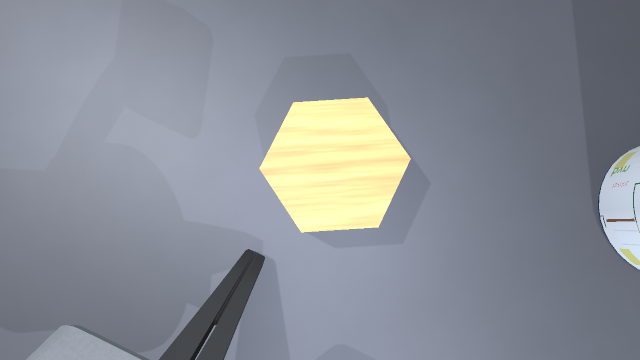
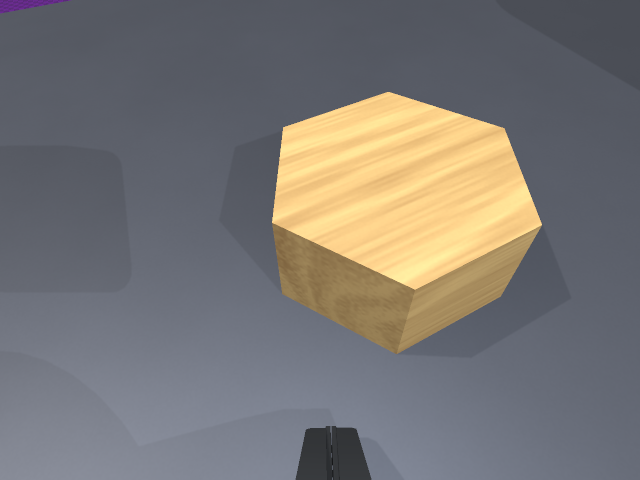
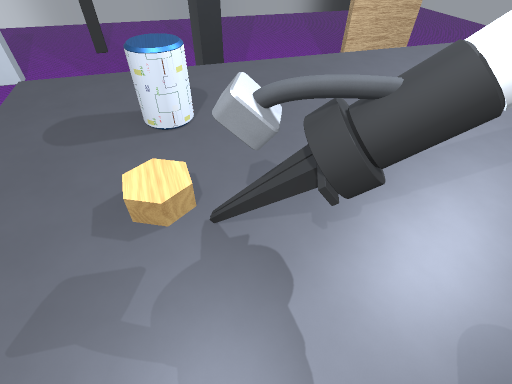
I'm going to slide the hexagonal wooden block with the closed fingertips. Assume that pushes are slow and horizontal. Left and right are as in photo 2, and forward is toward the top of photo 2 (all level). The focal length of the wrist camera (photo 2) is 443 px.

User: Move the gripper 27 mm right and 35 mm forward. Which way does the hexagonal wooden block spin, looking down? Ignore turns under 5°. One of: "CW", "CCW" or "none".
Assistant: CCW
